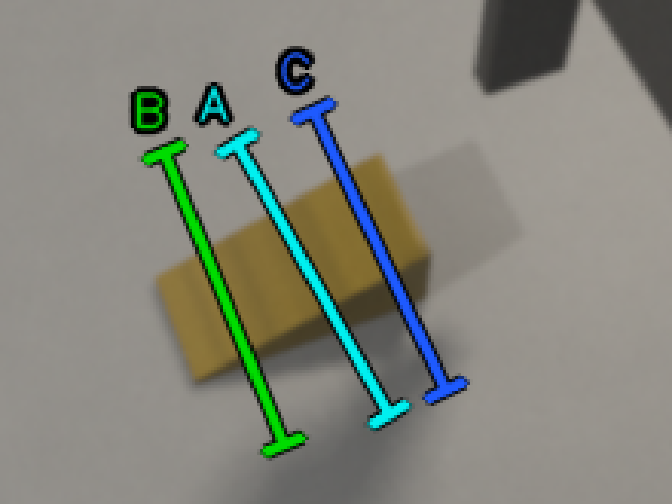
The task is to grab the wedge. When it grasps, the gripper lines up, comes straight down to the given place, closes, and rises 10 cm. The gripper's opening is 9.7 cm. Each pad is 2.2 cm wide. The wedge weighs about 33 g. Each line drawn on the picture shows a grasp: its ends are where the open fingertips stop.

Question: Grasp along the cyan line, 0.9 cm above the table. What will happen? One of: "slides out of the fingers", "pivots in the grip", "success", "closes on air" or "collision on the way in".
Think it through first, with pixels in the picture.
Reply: Open fingertips: [237, 143] and [389, 414]
Way in: clear.
The fingers overlap it by 1.2 cm from their tips.
Width at the pads: 3.5 cm
Once gripped, the pads press on it head-on.
Weight: about 33 g
Center of mass: [320, 264], 0.4 cm horizontally from the middle of where it's gripped
The pads can hold that.
Answer: success
